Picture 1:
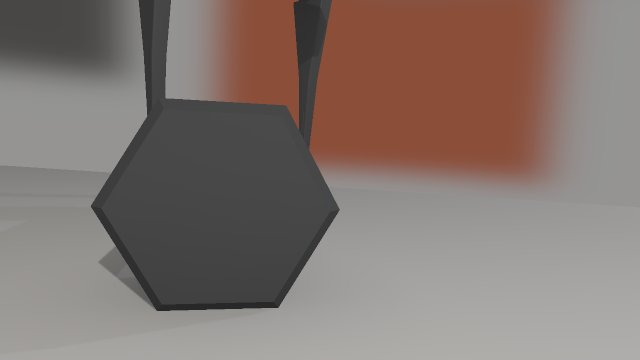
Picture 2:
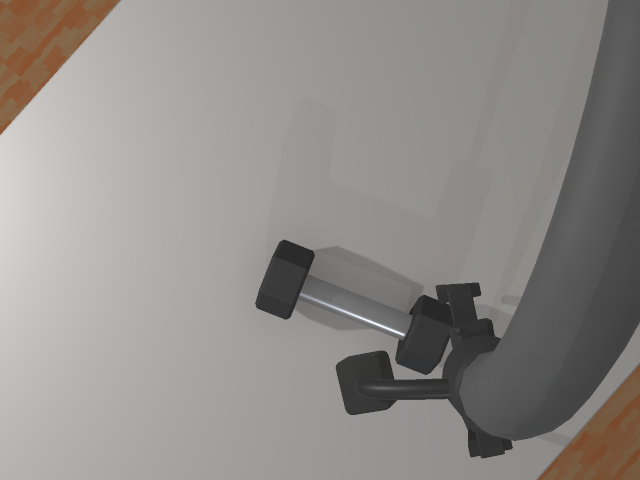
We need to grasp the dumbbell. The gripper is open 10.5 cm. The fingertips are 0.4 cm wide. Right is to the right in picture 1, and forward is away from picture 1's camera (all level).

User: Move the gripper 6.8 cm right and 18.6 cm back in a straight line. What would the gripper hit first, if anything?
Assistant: The dumbbell
